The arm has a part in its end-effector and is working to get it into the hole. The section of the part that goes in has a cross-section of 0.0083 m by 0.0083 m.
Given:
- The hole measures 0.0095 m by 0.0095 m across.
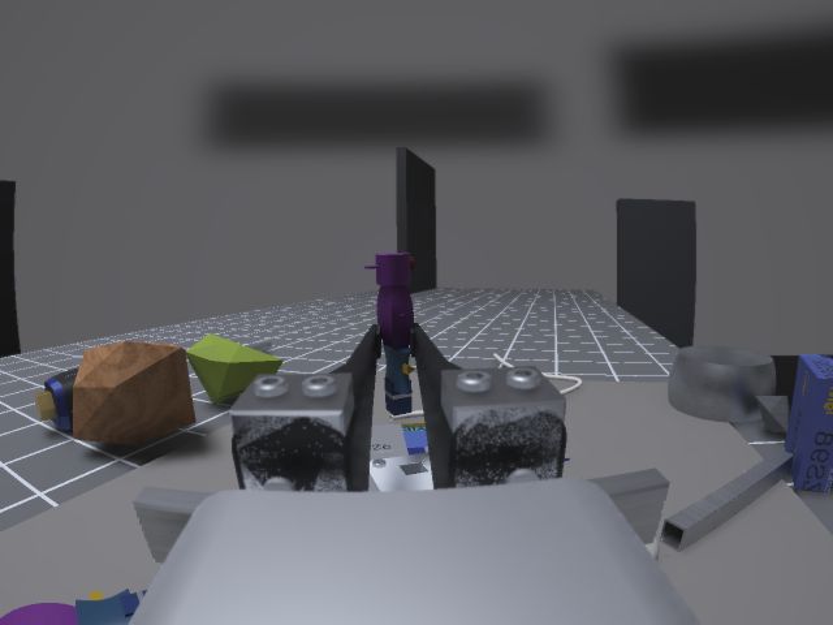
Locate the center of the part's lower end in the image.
[398, 411]
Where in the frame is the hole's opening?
[413, 468]
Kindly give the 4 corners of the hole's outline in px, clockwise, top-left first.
[398, 465], [420, 461], [429, 471], [406, 475]
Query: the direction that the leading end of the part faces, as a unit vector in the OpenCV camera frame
[0.03, 0.98, 0.17]
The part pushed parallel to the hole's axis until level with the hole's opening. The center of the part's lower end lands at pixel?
[400, 455]
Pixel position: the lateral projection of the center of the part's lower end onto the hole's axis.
[413, 421]
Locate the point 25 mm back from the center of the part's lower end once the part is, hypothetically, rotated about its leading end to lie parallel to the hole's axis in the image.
[397, 352]
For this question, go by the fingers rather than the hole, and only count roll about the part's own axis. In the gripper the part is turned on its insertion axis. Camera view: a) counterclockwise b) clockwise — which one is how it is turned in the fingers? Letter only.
a
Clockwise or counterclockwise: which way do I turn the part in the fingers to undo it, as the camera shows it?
clockwise
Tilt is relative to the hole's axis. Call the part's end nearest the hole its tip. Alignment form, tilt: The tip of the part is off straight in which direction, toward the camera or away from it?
The tip is off straight by 4° away from the camera.
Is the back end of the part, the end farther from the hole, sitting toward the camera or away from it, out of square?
Toward the camera
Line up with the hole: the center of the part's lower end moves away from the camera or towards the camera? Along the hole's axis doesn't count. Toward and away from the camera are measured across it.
Towards
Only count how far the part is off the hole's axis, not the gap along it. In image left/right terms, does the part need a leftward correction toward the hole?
No
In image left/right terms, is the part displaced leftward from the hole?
Yes
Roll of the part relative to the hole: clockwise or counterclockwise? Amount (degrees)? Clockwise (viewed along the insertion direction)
Can't tell exactly from this view: somewhere between 6° clockwise and 25° counterclockwise. A closer look or another angle would help.
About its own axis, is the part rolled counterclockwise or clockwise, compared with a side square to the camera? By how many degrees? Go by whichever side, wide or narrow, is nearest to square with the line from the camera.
Unclear from this view: probably between 4° counterclockwise and 35° counterclockwise. I'd look again from closer, or from another side.
